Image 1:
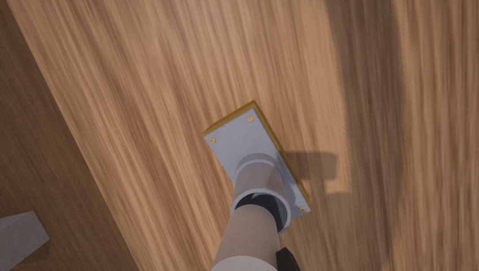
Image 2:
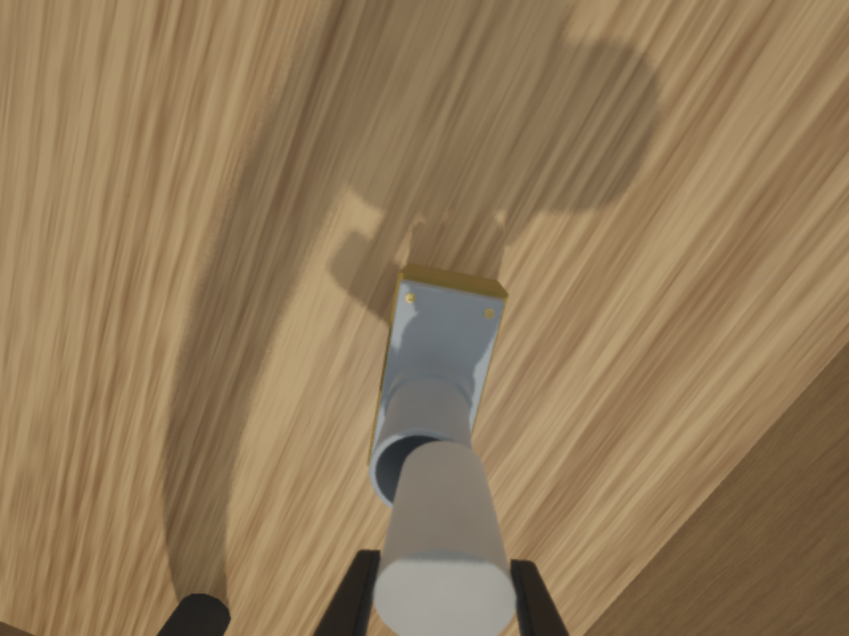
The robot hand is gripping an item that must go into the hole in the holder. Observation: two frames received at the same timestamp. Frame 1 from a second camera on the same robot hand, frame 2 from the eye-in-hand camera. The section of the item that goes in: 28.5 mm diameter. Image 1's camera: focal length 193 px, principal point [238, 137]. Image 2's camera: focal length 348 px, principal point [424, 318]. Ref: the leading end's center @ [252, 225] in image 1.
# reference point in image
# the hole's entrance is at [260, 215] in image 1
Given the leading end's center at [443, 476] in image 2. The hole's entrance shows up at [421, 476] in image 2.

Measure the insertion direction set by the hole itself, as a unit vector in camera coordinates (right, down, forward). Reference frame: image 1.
[0.07, -0.26, 0.96]
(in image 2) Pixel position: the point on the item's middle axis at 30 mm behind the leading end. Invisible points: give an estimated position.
[443, 573]
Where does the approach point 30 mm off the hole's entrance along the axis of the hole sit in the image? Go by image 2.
[410, 566]
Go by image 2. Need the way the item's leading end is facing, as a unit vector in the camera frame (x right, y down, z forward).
[0.05, -0.31, 0.95]
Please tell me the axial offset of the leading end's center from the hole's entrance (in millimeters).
1 mm
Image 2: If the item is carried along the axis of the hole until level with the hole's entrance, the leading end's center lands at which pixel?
[443, 474]
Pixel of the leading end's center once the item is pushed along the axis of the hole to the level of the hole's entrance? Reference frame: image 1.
[252, 224]
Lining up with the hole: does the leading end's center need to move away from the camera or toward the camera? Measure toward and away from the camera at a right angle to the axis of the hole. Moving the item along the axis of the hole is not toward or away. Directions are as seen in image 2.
Away
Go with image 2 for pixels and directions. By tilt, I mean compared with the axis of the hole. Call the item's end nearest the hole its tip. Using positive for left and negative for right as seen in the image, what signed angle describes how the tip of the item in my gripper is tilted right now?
2°
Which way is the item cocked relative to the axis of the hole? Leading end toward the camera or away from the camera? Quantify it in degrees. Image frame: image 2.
Toward, 3 degrees
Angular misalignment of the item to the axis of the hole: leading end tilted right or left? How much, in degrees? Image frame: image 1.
Right, 3 degrees
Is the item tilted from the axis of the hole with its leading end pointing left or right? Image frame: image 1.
Right
